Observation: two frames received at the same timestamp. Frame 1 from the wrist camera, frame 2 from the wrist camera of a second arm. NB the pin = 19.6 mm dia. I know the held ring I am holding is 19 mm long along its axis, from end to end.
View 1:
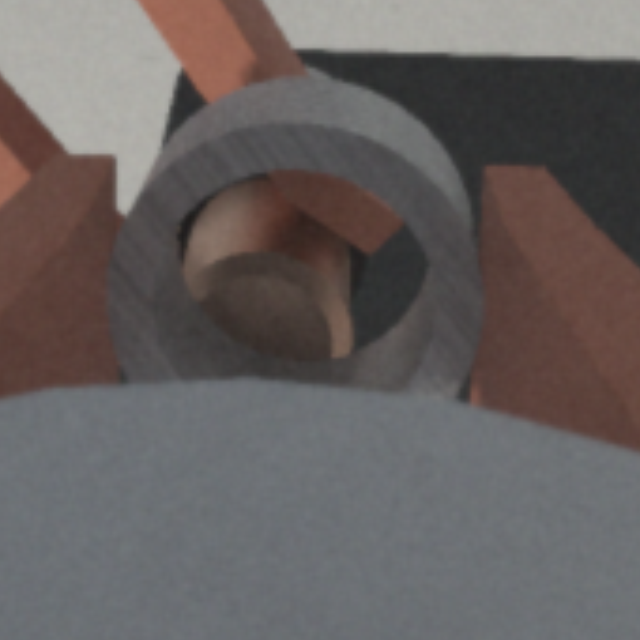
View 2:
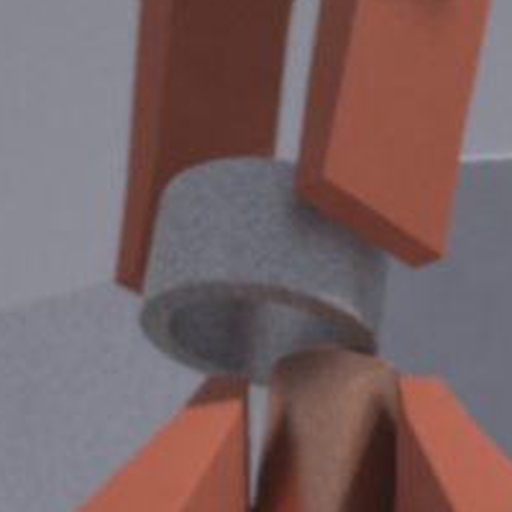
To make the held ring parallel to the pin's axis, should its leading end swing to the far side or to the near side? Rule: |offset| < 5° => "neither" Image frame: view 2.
neither
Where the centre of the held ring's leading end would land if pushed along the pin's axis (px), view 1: (304, 241)
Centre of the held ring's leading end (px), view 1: (304, 243)
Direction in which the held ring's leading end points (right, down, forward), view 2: [-0.11, 0.93, -0.36]
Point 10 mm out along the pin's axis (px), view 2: (344, 307)
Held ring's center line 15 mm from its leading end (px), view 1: (296, 292)
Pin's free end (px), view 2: (338, 367)
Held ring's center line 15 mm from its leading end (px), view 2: (273, 248)
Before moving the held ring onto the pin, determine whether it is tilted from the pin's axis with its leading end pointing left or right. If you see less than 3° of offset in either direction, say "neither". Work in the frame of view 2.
neither
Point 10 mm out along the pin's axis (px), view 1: (254, 383)
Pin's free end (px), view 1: (258, 346)
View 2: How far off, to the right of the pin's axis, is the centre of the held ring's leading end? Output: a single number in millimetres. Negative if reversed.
-11.8
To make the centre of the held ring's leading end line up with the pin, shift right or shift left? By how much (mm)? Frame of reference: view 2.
Right, 11.8 mm
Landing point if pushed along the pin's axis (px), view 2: (258, 345)
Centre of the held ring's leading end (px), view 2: (258, 340)
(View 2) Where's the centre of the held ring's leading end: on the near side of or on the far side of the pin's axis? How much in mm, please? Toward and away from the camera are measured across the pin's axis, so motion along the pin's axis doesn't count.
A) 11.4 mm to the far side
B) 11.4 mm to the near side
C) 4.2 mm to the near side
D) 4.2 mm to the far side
C
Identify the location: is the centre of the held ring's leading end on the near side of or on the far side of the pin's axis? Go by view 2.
Near side
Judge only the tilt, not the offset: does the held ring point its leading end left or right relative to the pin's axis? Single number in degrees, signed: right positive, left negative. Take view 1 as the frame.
2
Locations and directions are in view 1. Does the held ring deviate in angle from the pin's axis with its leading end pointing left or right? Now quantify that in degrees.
Right, 2°
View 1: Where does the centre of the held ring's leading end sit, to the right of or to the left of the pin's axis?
Right
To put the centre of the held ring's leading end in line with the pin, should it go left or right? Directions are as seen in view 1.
Left
